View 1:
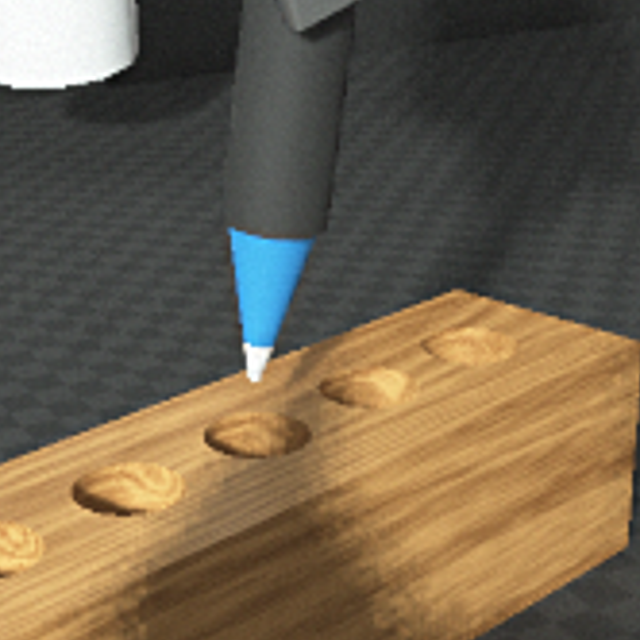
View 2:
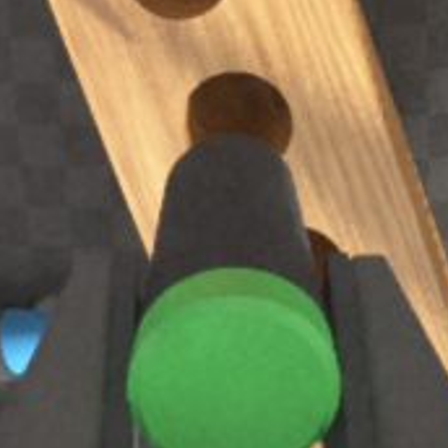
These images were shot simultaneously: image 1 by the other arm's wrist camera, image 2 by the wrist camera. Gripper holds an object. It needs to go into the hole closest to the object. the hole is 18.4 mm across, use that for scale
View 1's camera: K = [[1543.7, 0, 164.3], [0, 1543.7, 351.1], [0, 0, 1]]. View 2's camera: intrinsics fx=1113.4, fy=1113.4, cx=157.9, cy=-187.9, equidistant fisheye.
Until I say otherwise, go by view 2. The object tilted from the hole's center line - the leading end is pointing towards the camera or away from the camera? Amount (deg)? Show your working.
If it were straight, the object would be seen about 20° from end-on
It's seen about 14° from end-on
Its rear end leans 20 - 14 = 6° towards the camera, so its leading end points away from the camera
So: 6° away
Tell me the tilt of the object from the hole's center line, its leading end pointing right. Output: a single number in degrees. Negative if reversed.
-5
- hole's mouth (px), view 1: [257, 434]
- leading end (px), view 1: [254, 379]
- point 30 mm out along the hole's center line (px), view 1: [254, 265]
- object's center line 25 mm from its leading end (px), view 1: [271, 240]
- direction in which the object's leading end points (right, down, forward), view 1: [-0.08, 0.90, 0.43]
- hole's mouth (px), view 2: [236, 125]
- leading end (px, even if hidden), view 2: [228, 145]
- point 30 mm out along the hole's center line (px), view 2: [214, 191]
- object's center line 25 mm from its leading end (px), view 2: [229, 190]
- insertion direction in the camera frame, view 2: [0.16, -0.03, 0.99]
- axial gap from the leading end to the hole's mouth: 9.9 mm
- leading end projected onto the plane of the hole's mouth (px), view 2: [234, 126]
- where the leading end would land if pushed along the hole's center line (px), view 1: [256, 434]
